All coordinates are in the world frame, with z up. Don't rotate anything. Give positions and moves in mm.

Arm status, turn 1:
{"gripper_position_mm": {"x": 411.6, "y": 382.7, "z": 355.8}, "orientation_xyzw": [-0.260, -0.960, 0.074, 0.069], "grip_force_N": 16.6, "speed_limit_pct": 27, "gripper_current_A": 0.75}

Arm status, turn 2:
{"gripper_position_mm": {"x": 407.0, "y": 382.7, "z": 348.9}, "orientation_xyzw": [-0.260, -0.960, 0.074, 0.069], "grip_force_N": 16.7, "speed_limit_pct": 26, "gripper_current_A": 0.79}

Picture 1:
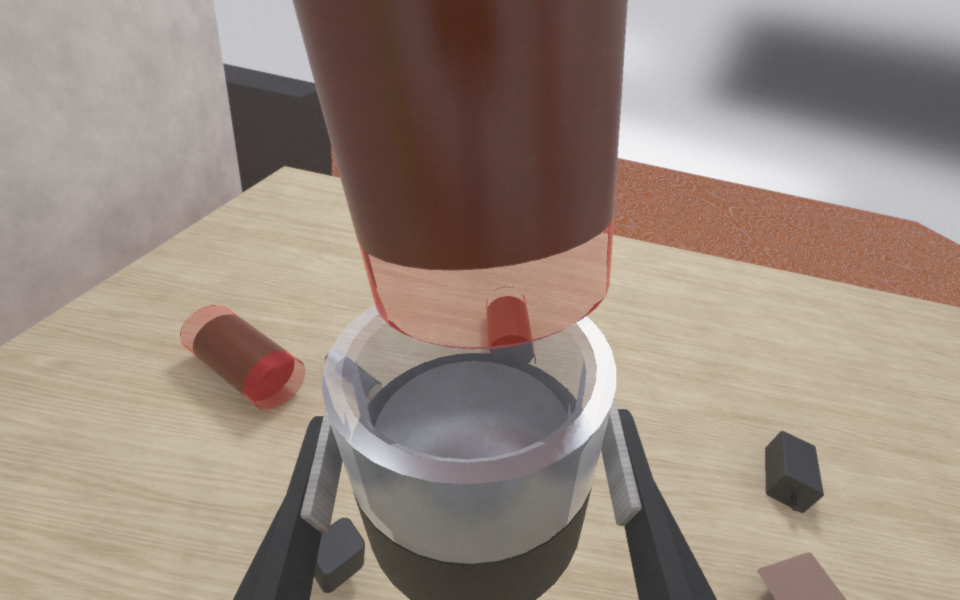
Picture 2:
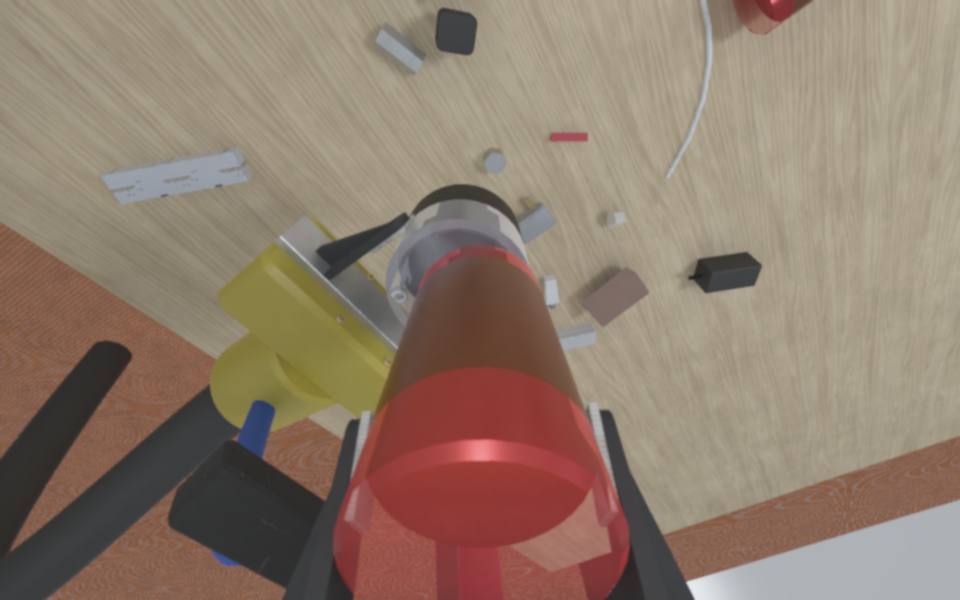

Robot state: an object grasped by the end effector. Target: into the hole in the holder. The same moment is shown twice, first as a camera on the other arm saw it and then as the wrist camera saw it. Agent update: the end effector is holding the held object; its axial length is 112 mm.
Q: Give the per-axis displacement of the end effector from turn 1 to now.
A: {"x": -4.6, "y": 0.0, "z": -6.9}
